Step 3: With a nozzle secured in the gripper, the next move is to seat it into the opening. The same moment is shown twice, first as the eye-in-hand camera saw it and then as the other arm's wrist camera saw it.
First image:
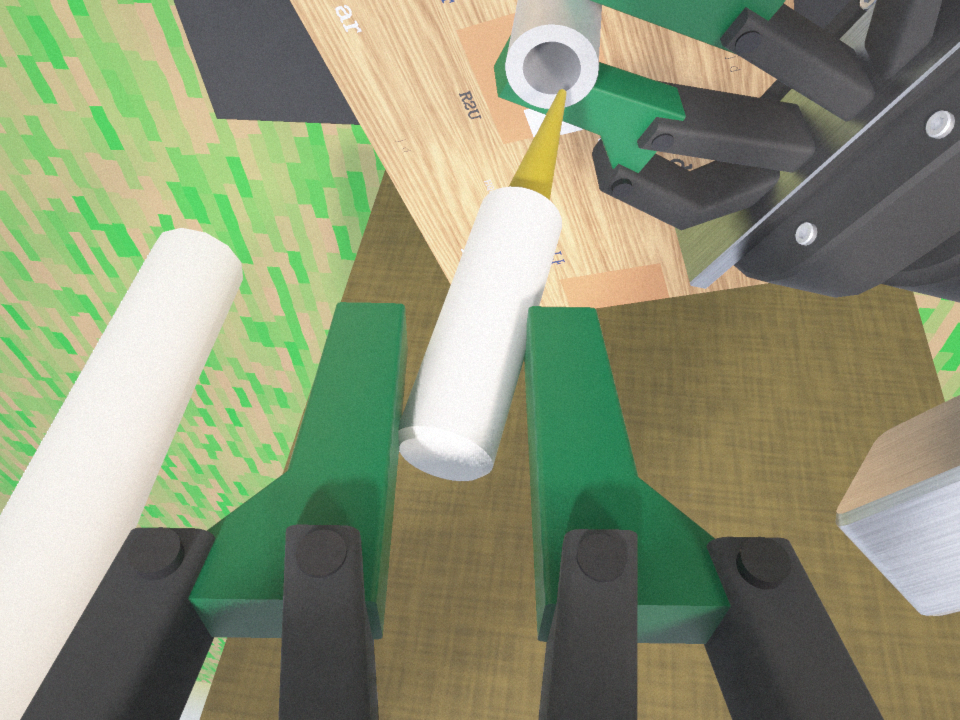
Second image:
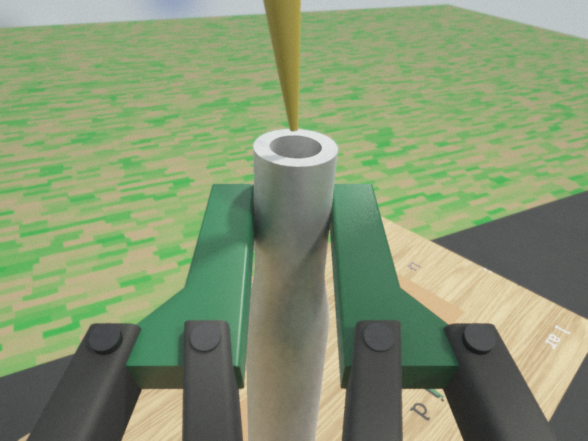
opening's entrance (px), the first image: (551, 68)
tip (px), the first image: (562, 92)
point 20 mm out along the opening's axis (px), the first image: (542, 141)
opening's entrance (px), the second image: (295, 146)
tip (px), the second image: (294, 130)
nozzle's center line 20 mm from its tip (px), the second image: (282, 6)
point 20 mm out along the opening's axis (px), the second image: (301, 34)
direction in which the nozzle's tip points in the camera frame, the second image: [0.09, 0.87, 0.48]
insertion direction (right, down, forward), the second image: [-0.04, 0.83, 0.56]
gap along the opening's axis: 4.4 mm
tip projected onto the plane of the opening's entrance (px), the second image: (293, 152)
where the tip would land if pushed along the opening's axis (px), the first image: (563, 78)
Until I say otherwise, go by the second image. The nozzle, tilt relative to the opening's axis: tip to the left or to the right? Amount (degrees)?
right, 8°
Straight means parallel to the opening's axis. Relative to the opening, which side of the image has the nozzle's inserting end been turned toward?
Right
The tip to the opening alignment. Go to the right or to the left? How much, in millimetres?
right, 0.4 mm
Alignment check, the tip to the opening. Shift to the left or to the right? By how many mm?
right, 0.4 mm
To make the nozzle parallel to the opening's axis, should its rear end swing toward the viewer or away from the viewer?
toward
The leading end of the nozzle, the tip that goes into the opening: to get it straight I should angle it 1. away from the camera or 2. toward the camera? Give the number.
1
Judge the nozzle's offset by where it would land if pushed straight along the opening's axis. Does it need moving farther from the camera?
Yes.
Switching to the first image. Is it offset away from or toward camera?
Away
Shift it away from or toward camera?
Toward
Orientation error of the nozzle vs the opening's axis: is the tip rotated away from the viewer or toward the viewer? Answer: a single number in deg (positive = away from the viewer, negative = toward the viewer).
-5
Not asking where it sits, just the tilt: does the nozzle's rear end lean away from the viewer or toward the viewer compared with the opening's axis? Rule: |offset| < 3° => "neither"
away
